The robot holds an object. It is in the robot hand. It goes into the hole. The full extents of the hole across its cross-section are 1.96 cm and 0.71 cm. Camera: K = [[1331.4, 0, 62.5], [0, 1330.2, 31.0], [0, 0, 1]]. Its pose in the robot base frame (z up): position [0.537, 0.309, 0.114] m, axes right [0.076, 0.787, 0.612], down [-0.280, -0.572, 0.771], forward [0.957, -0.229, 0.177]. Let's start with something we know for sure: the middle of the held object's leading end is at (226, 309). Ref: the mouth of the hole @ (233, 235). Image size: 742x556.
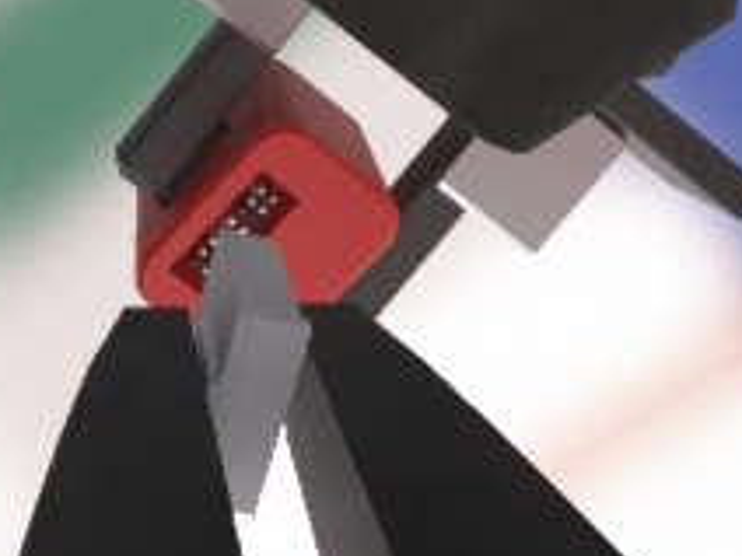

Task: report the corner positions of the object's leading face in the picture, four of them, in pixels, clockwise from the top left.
(220, 226), (275, 240), (232, 389), (178, 376)
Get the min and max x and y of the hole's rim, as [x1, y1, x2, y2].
[167, 169, 301, 300]
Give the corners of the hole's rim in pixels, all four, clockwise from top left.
(261, 169), (301, 201), (206, 300), (167, 269)
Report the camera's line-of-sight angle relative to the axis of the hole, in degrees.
24 degrees
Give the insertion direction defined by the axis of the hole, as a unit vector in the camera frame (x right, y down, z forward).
[0.07, -0.27, 0.96]
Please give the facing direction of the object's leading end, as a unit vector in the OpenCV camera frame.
[0.04, -0.21, 0.98]
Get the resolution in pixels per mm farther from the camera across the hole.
6.7
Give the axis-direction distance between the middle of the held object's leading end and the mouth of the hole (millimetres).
29.3 mm
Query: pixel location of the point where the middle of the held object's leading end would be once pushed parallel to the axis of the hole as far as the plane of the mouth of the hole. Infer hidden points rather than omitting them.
(215, 208)
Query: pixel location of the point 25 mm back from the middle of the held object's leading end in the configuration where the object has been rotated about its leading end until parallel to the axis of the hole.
(239, 429)
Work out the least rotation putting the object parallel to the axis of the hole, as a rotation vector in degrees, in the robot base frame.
[0, 2, 4]
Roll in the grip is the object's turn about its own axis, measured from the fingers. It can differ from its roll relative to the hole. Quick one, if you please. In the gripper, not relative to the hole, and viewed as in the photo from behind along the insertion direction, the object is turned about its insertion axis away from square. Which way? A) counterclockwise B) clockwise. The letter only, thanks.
B
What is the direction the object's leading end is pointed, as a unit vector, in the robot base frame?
[1.00, -0.08, 0.04]
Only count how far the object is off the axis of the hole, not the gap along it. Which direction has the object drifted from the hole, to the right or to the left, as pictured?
It has drifted to the left.
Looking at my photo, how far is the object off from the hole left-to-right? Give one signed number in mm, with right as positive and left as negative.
-2.0 mm
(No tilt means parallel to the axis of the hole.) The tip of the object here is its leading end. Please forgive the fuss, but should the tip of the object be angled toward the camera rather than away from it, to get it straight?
Yes
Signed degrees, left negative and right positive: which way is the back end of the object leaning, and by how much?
+2°
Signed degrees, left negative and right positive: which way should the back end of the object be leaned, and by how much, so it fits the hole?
-2°
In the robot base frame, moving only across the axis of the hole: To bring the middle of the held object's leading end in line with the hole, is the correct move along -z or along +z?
+z
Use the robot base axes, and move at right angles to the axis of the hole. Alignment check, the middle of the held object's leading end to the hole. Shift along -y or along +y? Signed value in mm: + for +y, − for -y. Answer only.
-0.4
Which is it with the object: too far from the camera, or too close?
Too close to the camera, 4.3 mm.
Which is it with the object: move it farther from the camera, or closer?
Move it farther from the camera, 4.3 mm.
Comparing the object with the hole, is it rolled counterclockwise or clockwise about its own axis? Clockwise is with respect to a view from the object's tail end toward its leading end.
Counterclockwise
